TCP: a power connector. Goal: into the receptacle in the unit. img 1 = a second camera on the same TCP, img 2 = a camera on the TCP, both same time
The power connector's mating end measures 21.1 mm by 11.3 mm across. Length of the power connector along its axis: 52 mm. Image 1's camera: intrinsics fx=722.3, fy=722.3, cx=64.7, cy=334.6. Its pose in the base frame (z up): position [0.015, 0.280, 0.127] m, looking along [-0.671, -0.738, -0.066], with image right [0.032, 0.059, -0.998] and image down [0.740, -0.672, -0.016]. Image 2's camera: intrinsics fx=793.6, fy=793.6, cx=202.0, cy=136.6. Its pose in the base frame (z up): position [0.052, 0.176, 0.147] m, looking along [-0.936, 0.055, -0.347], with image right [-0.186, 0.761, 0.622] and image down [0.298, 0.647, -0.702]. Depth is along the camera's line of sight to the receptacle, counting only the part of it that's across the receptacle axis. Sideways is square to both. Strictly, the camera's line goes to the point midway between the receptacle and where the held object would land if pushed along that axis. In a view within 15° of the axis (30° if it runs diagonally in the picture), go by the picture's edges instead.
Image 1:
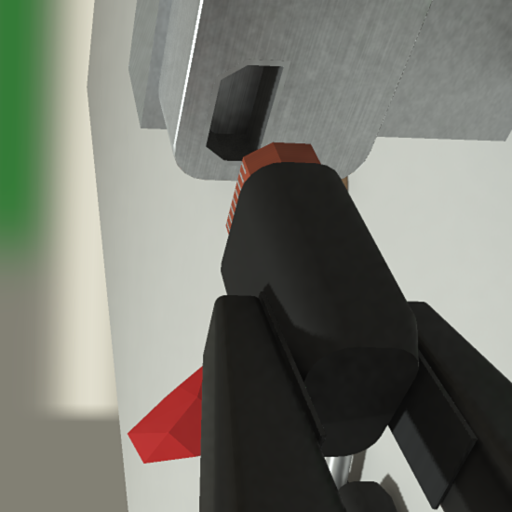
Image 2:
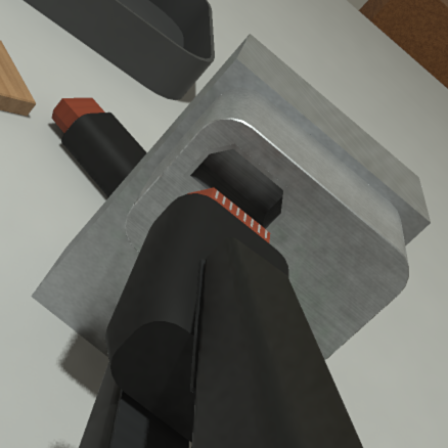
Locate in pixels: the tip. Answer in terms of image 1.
[263, 193]

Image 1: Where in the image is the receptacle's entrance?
[241, 115]

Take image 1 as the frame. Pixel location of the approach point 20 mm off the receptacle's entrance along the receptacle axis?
[262, 168]

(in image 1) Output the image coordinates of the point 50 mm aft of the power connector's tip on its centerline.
[342, 396]

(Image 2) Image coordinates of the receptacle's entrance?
[241, 187]

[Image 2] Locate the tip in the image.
[224, 228]

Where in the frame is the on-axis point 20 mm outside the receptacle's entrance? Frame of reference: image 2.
[231, 223]

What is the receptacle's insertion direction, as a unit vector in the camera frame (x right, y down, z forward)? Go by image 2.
[0.16, -0.32, 0.93]

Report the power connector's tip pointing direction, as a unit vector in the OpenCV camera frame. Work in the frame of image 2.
[0.12, -0.33, 0.94]

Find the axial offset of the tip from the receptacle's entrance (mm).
26 mm

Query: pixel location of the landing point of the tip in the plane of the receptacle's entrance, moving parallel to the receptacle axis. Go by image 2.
[239, 181]

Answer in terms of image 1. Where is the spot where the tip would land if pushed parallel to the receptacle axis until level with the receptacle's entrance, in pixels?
[236, 121]

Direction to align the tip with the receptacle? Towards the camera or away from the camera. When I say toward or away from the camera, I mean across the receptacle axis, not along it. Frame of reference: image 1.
towards

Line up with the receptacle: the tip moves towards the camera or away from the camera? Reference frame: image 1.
towards

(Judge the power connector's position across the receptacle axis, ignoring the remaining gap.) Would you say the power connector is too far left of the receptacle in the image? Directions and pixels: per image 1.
Yes

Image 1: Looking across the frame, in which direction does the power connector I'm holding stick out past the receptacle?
To the left.

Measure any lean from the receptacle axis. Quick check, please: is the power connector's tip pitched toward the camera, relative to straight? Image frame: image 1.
No

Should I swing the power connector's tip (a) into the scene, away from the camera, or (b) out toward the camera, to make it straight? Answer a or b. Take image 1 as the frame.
b
